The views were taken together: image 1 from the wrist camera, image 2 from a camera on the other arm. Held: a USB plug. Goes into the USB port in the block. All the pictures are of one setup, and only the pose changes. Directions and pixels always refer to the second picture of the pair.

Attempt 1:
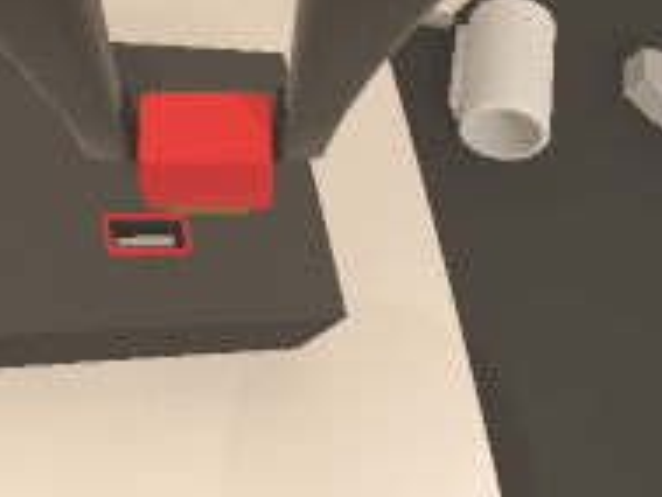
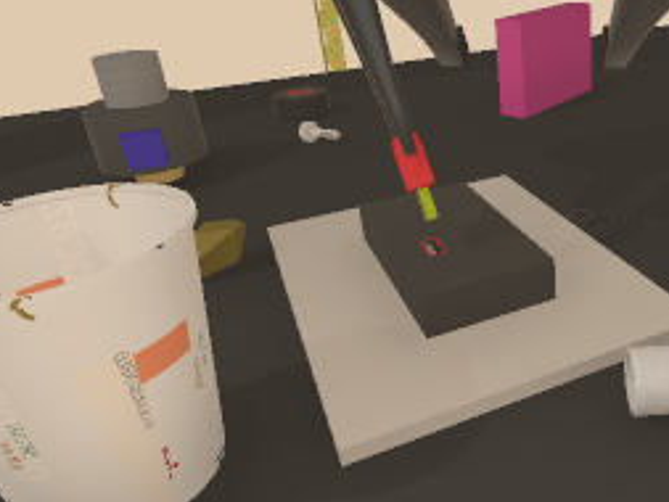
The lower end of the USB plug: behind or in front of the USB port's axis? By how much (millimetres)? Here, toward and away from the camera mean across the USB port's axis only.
in front, 4 mm
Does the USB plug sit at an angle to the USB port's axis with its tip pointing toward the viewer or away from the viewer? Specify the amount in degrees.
toward, 25°
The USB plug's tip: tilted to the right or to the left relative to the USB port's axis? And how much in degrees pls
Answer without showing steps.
right, 12°
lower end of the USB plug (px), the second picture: (432, 219)
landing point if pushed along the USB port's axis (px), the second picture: (436, 251)
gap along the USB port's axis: 13 mm

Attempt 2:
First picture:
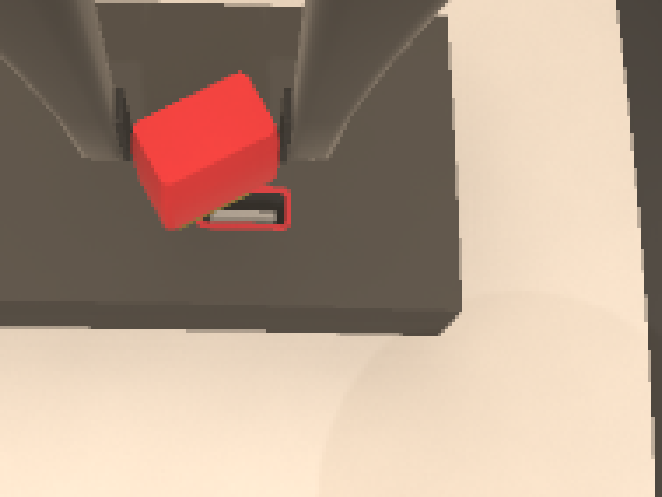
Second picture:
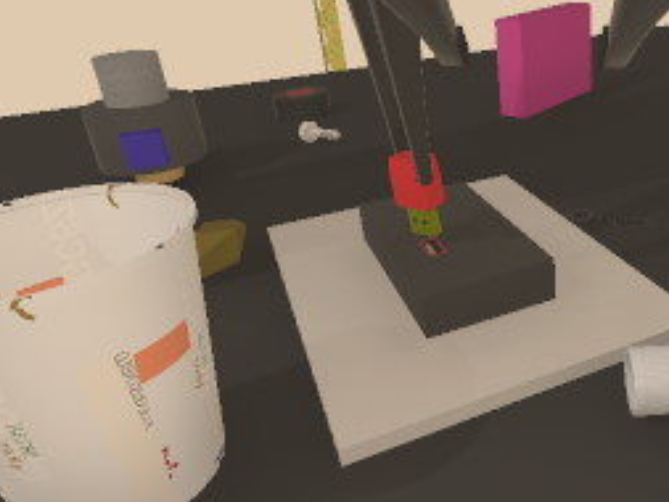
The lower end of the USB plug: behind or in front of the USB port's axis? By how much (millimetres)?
behind, 5 mm
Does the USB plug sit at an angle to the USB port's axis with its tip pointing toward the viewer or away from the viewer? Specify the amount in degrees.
toward, 2°
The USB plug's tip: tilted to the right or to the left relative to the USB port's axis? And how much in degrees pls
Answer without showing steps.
right, 4°
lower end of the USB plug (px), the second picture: (426, 232)
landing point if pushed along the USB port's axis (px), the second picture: (427, 241)
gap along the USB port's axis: 4 mm

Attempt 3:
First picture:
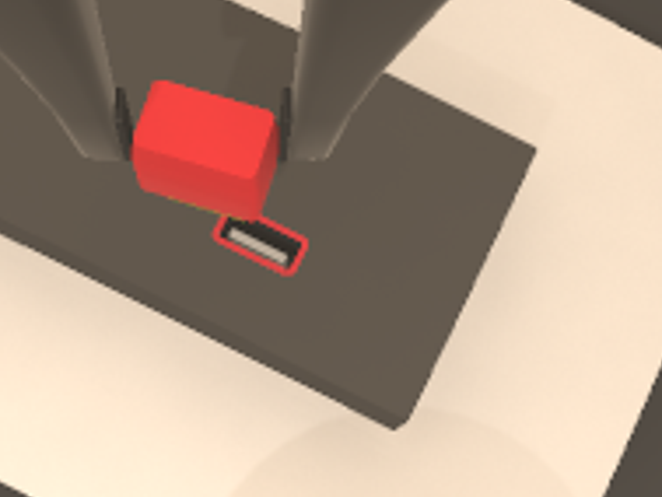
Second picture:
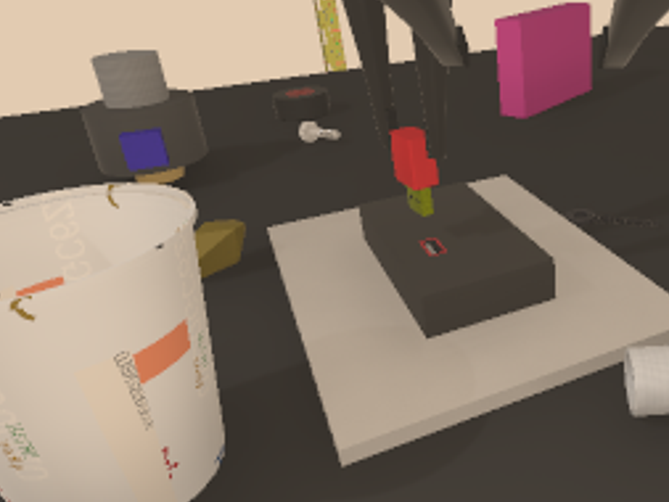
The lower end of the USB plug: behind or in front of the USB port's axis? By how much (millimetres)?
behind, 8 mm
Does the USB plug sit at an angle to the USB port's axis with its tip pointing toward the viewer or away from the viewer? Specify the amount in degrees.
0°
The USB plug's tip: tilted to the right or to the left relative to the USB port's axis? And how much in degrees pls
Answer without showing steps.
right, 1°
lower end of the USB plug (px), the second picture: (421, 210)
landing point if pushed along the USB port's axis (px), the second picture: (425, 238)
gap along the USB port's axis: 12 mm
